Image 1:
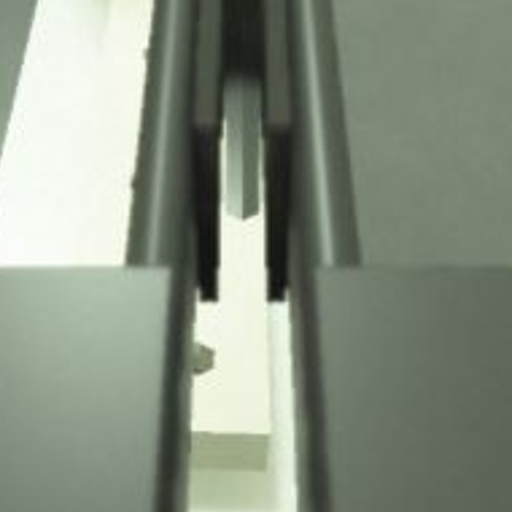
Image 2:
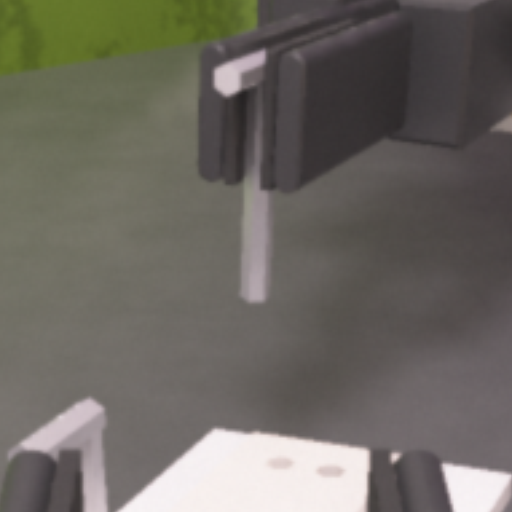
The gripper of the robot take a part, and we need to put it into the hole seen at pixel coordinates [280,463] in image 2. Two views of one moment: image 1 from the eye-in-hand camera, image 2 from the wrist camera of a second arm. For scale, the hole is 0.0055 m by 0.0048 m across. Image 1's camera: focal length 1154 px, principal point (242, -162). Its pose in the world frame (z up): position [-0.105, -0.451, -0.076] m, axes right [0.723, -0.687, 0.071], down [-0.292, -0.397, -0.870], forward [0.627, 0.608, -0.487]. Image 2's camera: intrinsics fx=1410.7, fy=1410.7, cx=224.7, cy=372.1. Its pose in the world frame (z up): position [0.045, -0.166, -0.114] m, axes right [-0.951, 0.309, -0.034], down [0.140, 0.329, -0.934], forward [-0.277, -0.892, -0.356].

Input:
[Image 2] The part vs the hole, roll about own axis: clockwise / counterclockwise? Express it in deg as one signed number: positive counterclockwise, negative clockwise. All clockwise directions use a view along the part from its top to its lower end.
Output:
-1
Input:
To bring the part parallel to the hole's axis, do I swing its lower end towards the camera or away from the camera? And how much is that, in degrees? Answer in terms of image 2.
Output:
Towards, 2°
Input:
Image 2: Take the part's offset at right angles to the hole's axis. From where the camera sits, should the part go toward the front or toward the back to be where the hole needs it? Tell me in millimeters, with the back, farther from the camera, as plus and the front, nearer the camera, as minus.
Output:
-1.9 mm
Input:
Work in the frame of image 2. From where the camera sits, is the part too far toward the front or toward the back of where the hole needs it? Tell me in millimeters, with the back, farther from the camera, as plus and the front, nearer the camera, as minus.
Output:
+1.9 mm
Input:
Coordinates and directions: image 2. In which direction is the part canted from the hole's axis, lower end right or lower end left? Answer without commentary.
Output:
Left
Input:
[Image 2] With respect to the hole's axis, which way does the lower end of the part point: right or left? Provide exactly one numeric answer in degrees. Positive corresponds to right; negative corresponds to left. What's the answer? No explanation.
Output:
-4
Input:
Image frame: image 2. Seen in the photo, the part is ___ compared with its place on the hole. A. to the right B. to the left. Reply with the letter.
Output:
B
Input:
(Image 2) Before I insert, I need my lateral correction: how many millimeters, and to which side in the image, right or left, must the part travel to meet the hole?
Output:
3.6 mm, right
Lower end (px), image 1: (242, 207)
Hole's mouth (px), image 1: (197, 358)
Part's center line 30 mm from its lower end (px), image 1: (242, 17)
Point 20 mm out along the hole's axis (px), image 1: (205, 258)
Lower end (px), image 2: (254, 298)
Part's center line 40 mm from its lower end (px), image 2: (264, 59)
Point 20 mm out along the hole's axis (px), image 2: (277, 355)
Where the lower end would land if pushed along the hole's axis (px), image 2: (259, 459)
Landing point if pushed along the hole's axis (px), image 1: (227, 361)
